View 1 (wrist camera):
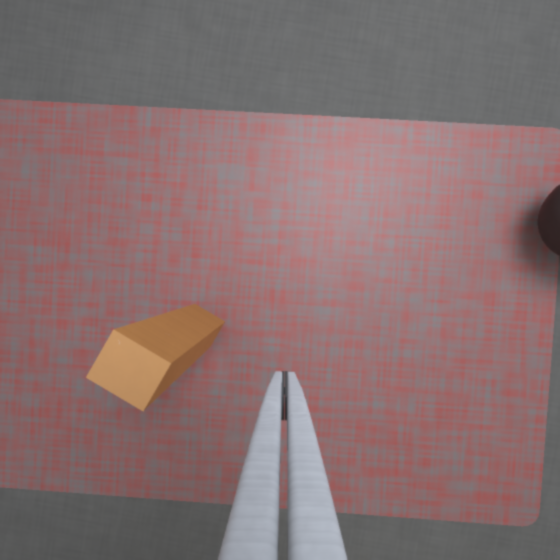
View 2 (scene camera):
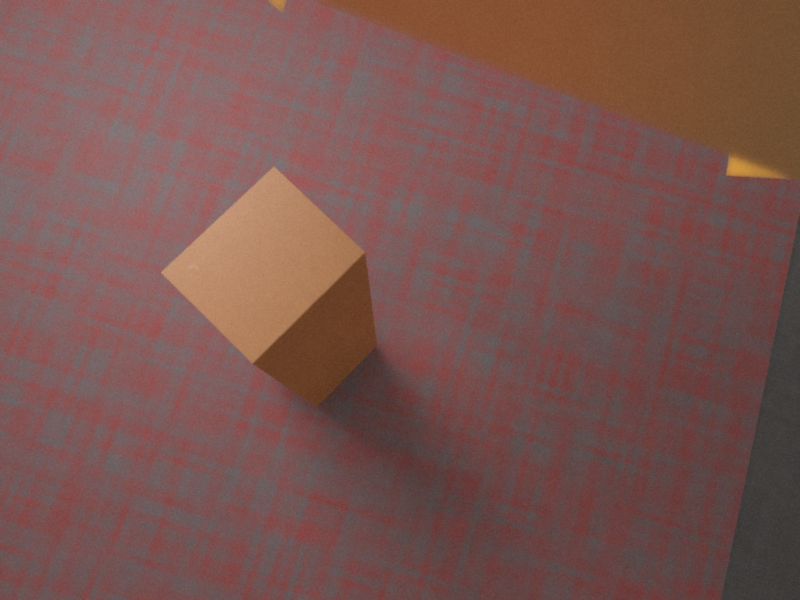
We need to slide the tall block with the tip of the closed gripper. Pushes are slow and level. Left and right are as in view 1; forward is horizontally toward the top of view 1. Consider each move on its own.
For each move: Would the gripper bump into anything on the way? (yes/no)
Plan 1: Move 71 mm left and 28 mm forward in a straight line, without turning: yes
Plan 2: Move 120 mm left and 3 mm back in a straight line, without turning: yes
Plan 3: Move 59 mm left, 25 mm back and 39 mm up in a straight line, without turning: no
